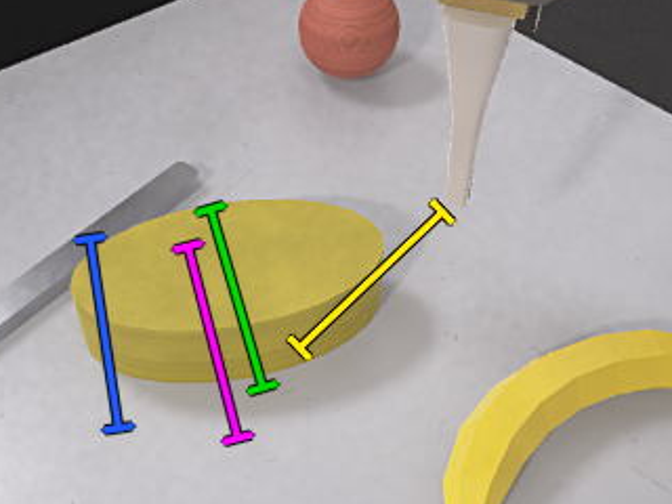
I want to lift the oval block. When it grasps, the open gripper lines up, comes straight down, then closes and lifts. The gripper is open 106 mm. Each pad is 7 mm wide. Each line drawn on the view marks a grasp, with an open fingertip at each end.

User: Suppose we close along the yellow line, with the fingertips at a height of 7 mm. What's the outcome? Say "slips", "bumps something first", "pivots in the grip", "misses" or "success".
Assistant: bumps something first
